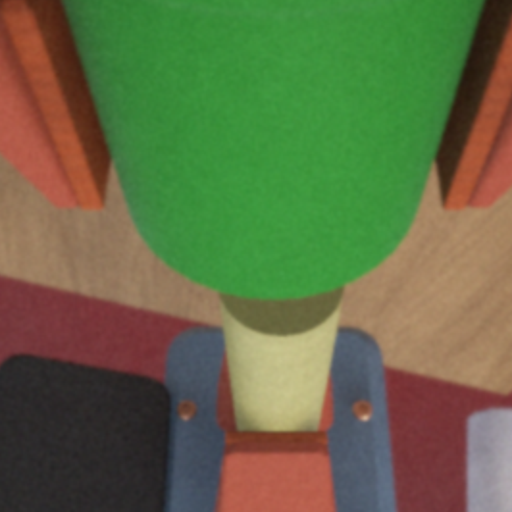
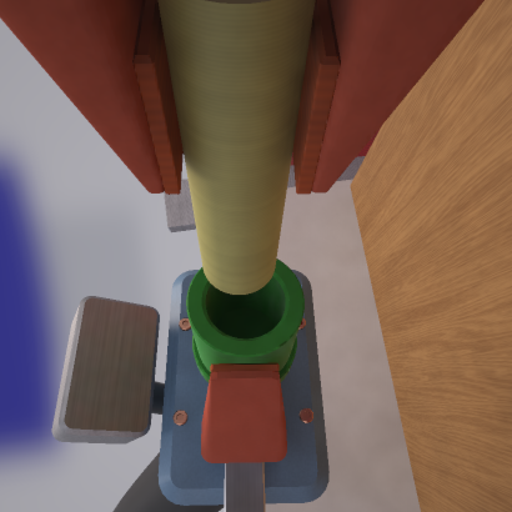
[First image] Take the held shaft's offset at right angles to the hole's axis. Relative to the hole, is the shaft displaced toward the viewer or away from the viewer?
Toward the viewer
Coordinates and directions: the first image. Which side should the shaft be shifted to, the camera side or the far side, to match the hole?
The far side, 1.4 mm.
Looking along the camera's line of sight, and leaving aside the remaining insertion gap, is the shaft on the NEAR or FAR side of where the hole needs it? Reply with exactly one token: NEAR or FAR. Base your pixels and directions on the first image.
NEAR
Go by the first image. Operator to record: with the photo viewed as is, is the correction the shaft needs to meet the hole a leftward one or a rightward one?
Leftward
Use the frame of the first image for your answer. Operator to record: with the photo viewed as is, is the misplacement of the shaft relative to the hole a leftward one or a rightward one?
Rightward
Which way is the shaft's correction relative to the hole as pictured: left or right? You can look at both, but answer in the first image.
Left
